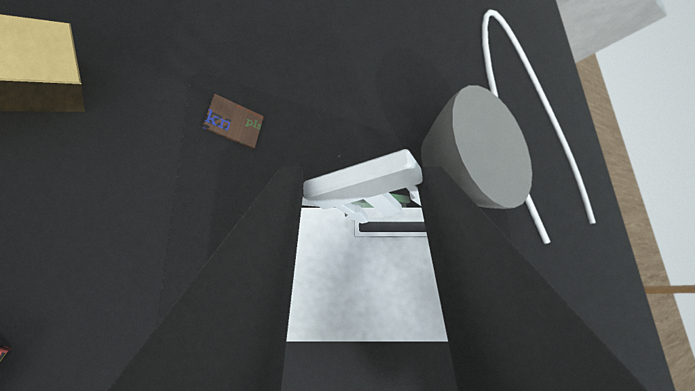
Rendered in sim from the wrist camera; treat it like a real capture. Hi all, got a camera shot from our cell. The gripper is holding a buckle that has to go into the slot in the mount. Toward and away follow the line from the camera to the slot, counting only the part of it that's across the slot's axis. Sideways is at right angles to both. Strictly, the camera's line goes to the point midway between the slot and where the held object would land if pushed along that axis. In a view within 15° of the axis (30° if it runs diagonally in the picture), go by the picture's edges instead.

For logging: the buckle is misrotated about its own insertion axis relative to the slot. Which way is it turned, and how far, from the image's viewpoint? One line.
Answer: counterclockwise 6 degrees
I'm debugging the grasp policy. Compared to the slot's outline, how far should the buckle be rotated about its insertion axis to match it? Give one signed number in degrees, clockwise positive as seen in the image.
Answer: 6°
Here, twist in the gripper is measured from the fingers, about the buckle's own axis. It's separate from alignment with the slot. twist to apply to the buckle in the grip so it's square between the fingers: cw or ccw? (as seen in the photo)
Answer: cw
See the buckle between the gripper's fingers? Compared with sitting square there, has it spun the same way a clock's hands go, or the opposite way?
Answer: It has spun the opposite way to a clock's hands, by 5°.
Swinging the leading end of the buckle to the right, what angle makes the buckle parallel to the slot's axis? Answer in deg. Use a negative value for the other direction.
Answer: -25
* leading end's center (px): [394, 211]
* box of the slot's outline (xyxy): [358, 221, 436, 232]
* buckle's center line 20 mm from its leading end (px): [377, 196]
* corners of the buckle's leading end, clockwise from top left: [360, 215], [430, 197], [432, 206], [360, 223]
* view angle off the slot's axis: 15 deg
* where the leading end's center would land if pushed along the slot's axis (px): [389, 221]
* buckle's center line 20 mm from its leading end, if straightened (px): [401, 197]
